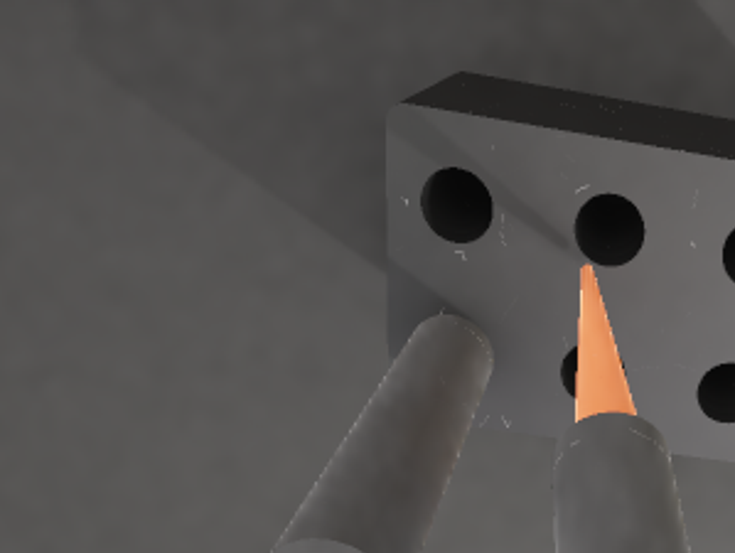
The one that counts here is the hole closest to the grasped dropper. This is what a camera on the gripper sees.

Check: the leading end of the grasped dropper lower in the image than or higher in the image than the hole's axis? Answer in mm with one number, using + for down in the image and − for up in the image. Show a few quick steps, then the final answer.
Leading end at (587,270), hole at (609,230)
Gap along the axis ≈ 3.4 mm
Pushed straight in, it lands at (588,264)
Its miss has a component of 33.5 px down in the image
Scale that way ≈ 6.55 px/mm
Offset = 33.5 / 6.55 = 5.1 mm
Final answer: 5.1

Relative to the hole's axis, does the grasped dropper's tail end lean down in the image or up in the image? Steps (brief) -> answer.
Leading end at (587,270)
50 mm back along its center line: (610,454)
If it were straight, that would be at (563,387)
The difference has a component of 71.2 px down in the image
At about 8.12 px/mm, that's 71.2 / 8.12 = 8.8 mm
Its tail end leans asin(8.8 / 50) = 10° that way, so its leading end points up in the image
Final answer: Down

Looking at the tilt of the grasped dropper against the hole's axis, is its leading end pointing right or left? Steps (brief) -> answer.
Leading end at (587,270)
50 mm back along its center line: (610,454)
If it were straight, that would be at (563,387)
The difference has a component of 41.7 px right
At about 8.7 px/mm, that's 41.7 / 8.7 = 4.8 mm
Its tail end leans asin(4.8 / 50) = 6° that way, so its leading end points left
Final answer: Left

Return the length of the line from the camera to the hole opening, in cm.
15.7 cm
